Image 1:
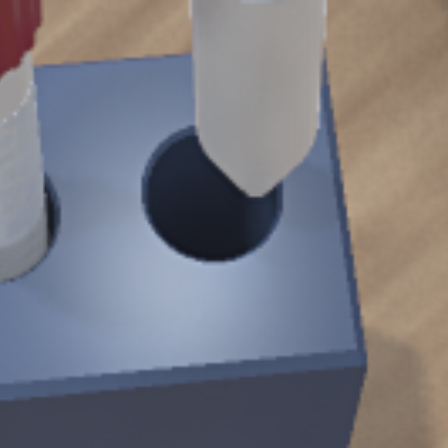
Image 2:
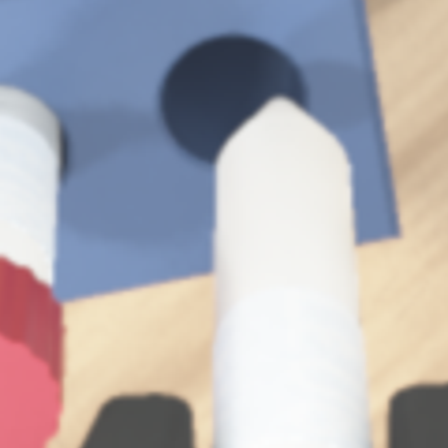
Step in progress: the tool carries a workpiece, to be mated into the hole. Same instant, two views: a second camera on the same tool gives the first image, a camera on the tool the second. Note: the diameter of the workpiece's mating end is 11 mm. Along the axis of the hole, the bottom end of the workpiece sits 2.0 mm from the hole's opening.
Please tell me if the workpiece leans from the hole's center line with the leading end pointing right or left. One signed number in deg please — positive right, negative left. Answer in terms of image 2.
+3
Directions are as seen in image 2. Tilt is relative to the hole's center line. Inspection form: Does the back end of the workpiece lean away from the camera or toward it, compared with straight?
The back end leans 3° away from the camera.
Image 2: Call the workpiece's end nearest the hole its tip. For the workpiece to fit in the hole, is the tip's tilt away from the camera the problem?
No
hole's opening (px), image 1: (212, 193)
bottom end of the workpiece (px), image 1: (255, 182)
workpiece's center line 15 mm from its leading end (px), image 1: (257, 82)
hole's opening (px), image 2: (232, 105)
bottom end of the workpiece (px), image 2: (280, 113)
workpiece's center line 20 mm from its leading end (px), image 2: (285, 245)
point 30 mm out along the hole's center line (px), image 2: (251, 294)
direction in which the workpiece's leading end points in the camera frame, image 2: [0.00, -0.69, 0.72]
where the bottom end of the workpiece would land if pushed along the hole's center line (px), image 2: (278, 102)
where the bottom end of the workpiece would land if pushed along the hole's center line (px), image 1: (254, 195)
